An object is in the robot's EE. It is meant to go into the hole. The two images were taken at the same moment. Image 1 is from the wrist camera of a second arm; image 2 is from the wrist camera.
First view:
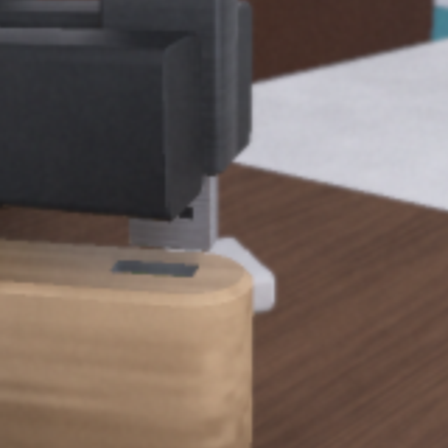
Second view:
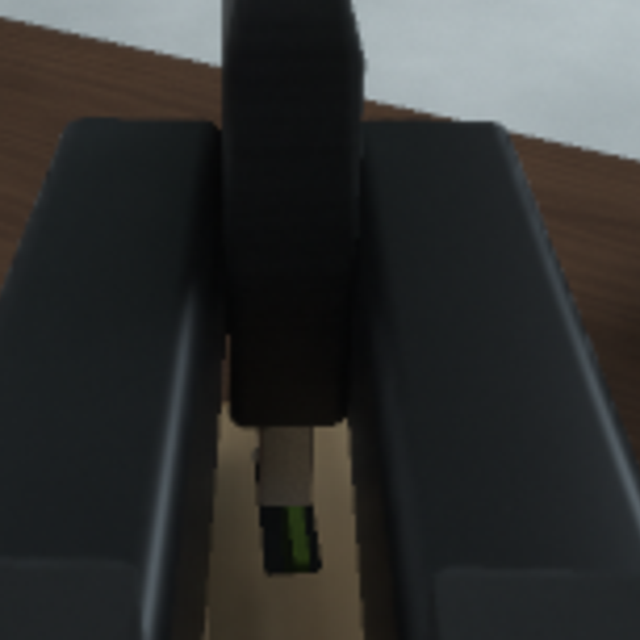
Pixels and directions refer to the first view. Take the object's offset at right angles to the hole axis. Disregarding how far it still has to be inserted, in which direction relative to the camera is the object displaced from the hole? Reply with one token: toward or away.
toward
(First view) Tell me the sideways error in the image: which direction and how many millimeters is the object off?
Right, 3 mm
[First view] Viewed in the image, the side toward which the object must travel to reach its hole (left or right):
Left
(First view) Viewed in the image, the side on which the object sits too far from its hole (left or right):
Right
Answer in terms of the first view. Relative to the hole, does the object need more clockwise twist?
No.
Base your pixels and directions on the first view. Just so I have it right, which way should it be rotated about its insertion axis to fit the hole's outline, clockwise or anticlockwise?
Anticlockwise
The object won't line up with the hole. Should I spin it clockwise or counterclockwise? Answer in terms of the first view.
Spin it 3° counterclockwise.
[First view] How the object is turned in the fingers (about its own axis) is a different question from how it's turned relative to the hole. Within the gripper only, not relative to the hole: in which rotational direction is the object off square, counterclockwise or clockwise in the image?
Counterclockwise
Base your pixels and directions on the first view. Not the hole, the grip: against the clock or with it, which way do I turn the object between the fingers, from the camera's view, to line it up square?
with
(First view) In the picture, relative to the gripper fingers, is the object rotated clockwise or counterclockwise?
It's rotated counterclockwise.
